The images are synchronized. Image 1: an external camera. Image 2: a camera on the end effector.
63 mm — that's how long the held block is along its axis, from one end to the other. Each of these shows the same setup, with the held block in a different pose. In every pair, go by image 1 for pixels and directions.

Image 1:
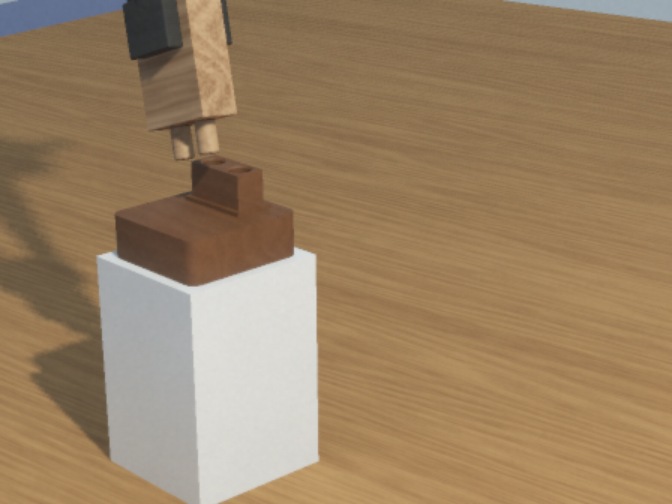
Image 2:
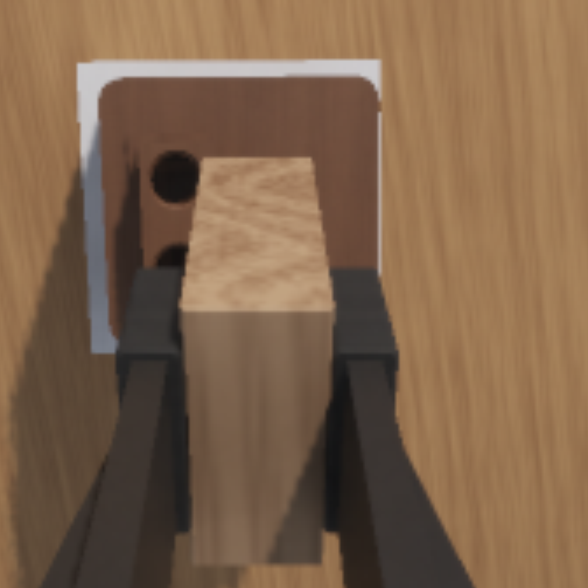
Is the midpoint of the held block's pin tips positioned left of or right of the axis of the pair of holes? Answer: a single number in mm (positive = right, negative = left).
-11.5
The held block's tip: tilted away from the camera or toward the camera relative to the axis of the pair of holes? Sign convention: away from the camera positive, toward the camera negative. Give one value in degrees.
-19
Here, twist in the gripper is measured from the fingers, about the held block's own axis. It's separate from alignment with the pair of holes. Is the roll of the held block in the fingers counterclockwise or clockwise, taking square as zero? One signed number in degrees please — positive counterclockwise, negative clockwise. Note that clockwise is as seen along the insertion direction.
0
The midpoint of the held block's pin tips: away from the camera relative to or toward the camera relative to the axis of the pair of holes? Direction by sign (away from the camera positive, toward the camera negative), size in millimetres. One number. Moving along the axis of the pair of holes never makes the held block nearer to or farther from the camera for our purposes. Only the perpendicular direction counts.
-7.2

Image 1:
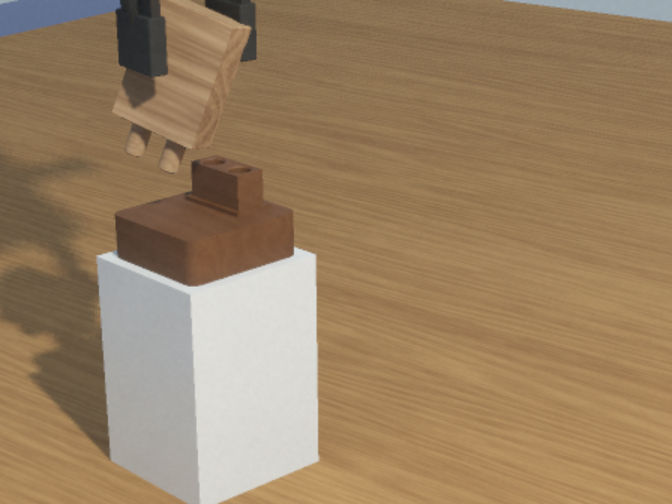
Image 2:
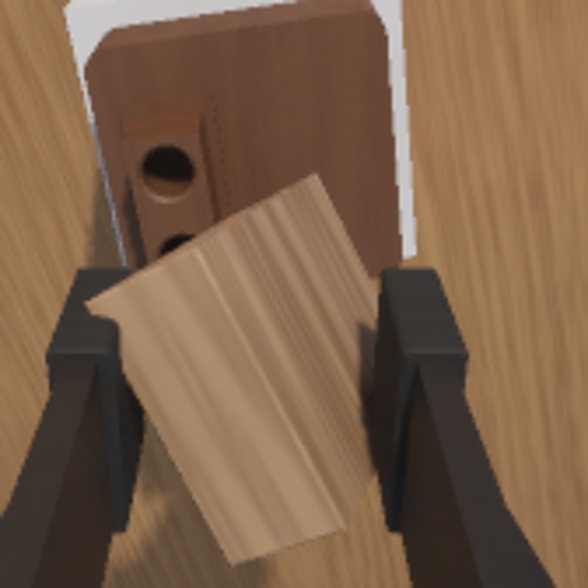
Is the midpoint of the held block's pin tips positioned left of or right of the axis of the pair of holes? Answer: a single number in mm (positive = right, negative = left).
-30.0
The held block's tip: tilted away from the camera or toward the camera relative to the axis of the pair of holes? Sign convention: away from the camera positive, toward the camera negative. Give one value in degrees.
-1
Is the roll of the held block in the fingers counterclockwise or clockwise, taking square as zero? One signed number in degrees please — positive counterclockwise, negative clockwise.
29
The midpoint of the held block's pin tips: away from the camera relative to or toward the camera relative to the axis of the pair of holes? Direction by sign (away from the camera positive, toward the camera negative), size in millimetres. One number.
-7.0

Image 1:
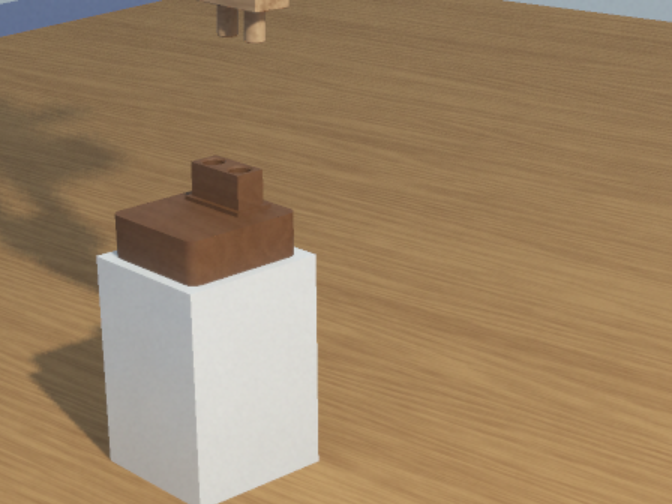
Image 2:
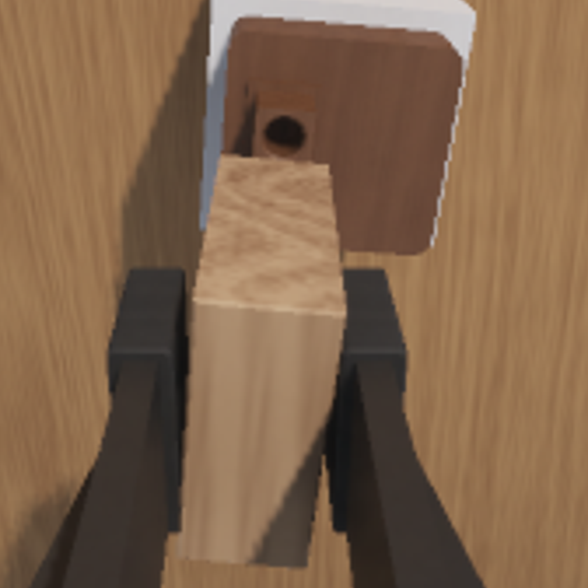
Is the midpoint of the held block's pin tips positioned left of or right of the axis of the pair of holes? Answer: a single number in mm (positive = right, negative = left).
7.4
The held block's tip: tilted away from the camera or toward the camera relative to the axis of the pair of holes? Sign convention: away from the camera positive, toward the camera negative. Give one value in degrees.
-1
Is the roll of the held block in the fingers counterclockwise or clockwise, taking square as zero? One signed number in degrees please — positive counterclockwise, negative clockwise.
-5
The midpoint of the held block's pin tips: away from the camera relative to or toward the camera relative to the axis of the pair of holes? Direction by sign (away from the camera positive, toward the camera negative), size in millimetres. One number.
-2.1

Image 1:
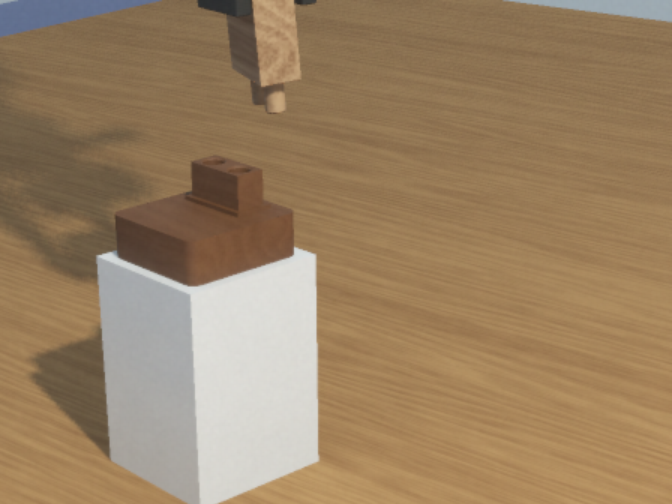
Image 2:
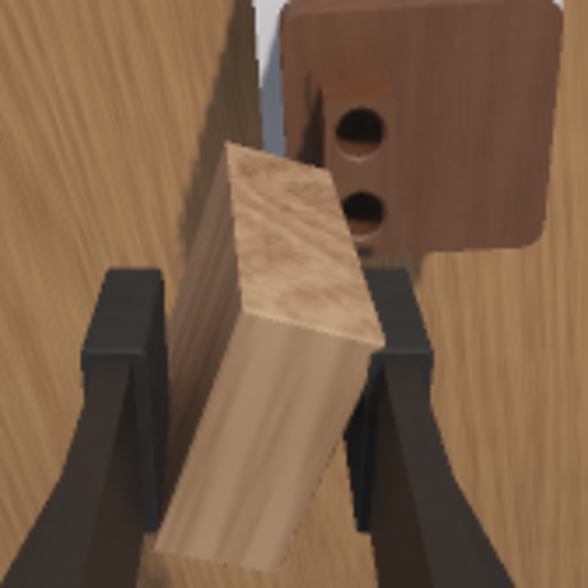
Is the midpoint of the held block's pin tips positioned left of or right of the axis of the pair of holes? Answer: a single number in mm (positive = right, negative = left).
17.9
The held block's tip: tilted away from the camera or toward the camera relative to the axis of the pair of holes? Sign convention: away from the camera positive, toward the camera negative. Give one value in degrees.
0
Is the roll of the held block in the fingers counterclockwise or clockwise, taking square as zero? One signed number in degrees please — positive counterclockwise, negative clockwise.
-18
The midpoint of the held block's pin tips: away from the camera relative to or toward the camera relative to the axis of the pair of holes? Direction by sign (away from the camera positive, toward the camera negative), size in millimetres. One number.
14.7

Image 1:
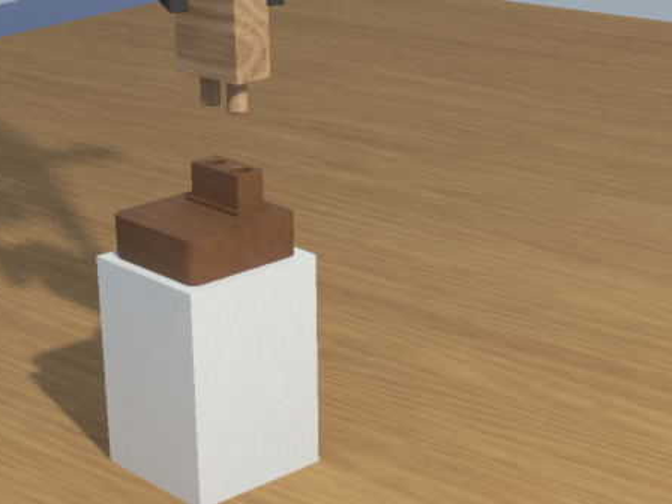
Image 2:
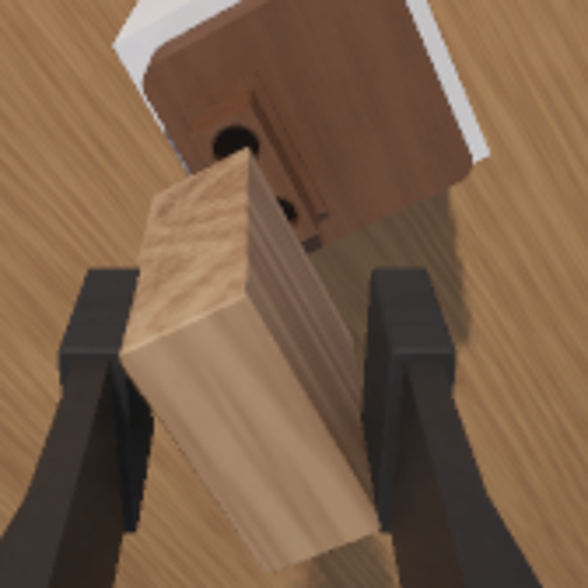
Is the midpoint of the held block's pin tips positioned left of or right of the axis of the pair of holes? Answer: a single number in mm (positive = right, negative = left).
0.0
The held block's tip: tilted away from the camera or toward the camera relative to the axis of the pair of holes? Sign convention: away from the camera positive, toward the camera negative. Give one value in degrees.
0
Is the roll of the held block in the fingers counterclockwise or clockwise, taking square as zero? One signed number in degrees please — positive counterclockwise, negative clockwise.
28
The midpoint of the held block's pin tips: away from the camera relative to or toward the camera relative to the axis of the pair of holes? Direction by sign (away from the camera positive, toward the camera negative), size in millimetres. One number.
0.2

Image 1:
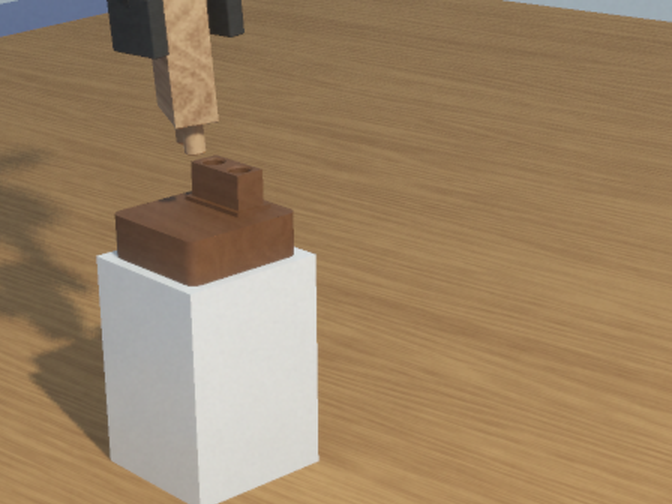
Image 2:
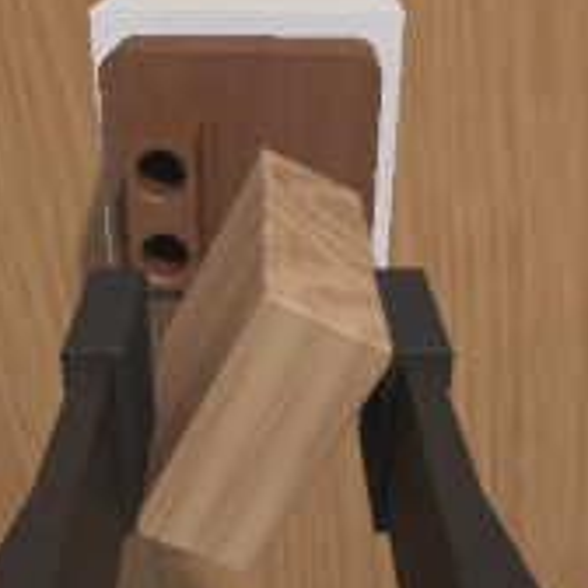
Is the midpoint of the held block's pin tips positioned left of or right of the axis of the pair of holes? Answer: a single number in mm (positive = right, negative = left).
-13.6
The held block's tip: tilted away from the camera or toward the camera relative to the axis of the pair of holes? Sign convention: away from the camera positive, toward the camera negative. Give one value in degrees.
1
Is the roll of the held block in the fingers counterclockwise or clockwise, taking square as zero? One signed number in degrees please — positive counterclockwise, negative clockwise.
-27
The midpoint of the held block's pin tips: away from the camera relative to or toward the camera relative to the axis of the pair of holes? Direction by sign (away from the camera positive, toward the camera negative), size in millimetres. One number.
-12.7
